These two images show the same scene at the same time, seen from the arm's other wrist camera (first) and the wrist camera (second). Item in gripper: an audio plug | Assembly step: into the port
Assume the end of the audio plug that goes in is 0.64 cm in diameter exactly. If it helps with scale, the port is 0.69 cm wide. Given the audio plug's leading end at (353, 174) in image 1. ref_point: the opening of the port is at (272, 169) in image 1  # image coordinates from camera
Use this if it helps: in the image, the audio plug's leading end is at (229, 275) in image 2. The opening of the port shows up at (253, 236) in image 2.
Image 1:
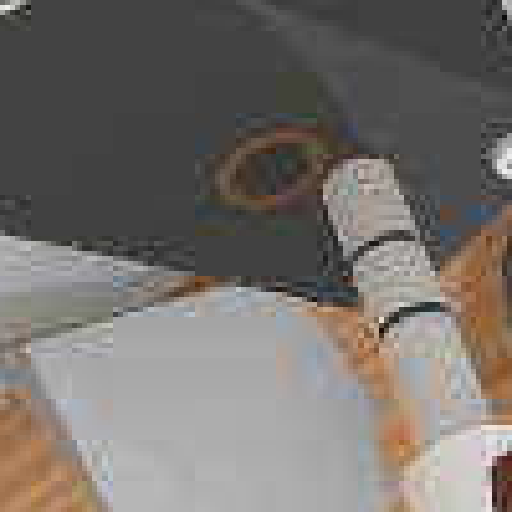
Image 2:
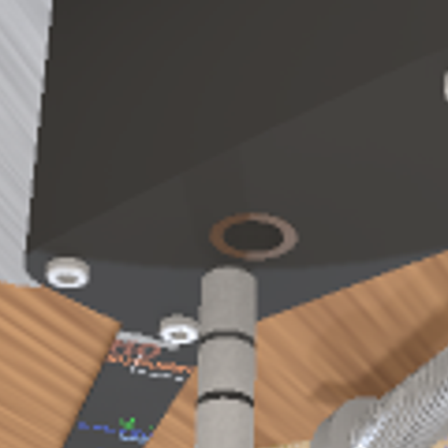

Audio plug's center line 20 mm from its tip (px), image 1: (426, 360)
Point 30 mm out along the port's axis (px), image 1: (387, 459)
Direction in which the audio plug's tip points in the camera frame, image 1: [-0.30, -0.86, 0.41]
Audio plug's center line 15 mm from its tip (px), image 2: (225, 390)
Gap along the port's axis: 1 mm
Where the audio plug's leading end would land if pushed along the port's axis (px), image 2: (229, 265)
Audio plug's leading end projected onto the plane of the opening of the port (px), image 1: (348, 162)

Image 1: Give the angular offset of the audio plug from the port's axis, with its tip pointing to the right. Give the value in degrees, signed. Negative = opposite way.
1

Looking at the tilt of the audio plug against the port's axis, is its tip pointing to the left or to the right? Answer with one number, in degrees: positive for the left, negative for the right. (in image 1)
-1

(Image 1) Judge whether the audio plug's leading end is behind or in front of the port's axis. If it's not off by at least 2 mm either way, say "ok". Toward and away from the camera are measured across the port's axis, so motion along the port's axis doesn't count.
Behind

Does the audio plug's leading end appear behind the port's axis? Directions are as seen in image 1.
Yes

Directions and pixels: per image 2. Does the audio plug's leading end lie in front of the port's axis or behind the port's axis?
Behind

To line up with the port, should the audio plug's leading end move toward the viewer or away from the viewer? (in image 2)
Toward
